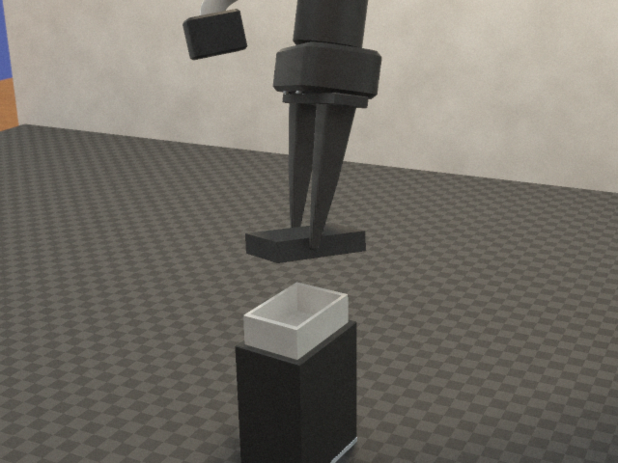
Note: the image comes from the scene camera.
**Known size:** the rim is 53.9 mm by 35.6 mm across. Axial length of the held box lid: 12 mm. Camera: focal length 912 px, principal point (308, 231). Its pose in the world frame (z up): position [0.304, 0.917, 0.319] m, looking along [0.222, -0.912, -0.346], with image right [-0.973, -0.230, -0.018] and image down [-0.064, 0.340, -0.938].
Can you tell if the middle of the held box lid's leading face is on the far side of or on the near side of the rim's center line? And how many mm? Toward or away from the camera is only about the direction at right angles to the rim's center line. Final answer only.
33.2 mm to the far side

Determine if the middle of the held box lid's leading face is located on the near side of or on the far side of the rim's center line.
Far side

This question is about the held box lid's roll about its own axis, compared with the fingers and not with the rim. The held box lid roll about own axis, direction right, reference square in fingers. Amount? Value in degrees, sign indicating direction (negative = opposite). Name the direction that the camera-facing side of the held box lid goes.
15

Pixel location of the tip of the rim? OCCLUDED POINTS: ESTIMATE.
(296, 304)

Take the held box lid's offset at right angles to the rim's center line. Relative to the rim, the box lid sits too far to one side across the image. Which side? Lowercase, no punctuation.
right

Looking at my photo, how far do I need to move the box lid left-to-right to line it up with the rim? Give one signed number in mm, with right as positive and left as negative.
-5.8 mm

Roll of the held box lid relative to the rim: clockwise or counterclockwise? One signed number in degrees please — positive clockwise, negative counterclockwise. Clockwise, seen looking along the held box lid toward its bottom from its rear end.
28

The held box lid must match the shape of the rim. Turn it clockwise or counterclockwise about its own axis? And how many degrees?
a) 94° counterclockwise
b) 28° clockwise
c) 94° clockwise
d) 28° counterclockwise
d

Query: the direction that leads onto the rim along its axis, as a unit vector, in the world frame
[0.00, 0.00, -1.00]

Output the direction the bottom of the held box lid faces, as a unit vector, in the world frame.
[-0.06, 0.18, -0.98]

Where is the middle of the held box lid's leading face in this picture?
(305, 252)

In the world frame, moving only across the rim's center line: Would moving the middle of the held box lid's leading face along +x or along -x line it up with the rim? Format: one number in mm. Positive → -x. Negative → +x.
2.6

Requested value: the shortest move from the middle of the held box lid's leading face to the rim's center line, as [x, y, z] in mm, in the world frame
[-2.6, 33.6, 0.0]

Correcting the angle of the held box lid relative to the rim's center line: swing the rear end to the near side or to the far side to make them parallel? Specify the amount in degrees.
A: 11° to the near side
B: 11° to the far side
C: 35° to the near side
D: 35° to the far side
A

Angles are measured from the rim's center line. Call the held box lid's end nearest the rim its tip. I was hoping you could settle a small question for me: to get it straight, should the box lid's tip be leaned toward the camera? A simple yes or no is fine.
No

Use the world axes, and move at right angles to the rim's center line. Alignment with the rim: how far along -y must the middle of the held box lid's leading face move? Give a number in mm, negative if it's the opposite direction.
-33.6

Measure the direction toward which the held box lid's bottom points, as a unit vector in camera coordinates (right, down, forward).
[0.04, 0.99, 0.16]

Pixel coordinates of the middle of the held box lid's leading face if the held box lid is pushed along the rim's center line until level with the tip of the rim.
(306, 281)

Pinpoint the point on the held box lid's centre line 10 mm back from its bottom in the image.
(305, 235)

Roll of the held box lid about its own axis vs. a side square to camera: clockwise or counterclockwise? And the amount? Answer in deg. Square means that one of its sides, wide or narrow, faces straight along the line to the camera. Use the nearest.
29° counterclockwise
